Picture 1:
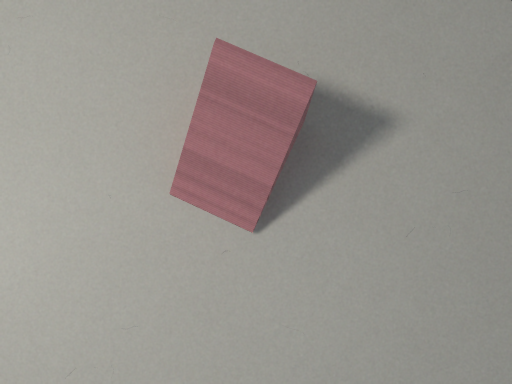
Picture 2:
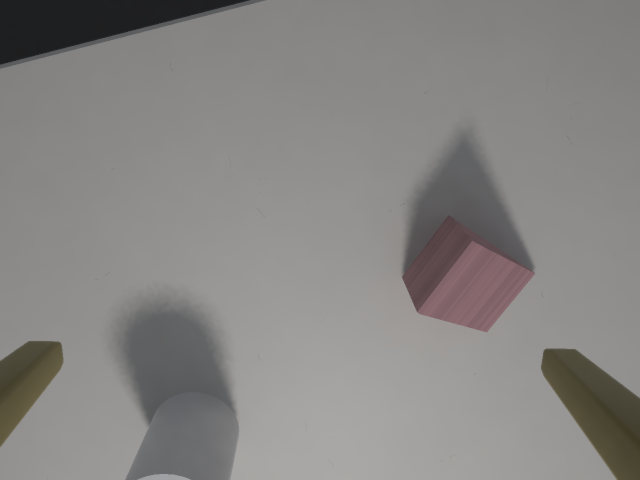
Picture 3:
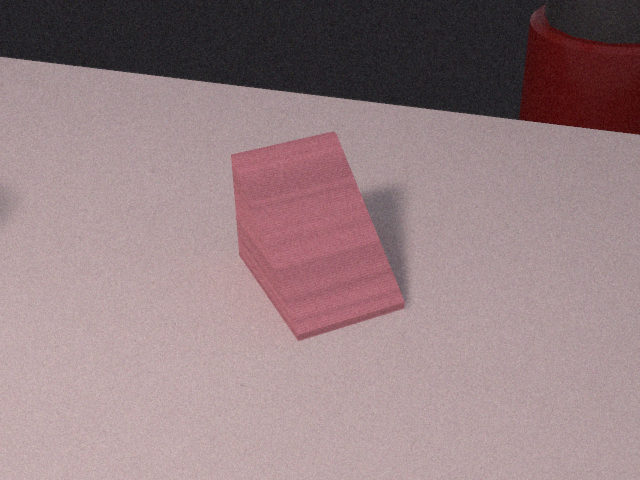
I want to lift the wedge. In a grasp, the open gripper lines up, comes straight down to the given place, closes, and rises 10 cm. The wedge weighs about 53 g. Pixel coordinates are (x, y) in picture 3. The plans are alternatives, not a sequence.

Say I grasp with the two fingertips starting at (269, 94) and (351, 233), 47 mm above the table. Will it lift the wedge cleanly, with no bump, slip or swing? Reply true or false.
false

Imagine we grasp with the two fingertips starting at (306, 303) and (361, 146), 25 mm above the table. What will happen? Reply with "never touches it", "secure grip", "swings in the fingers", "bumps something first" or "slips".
slips

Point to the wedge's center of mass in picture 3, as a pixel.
(308, 235)
